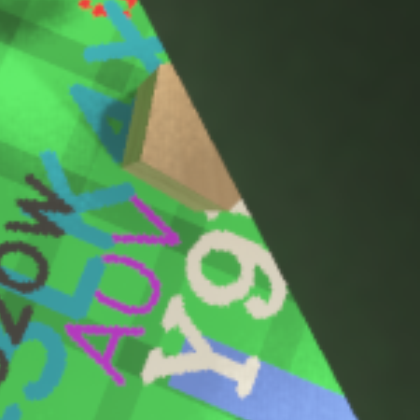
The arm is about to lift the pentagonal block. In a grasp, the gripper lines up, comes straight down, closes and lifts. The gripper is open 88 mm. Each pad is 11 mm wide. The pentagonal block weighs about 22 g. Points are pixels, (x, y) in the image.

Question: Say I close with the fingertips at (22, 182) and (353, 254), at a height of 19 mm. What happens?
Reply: A finger catches its edge, and pushes it aside.
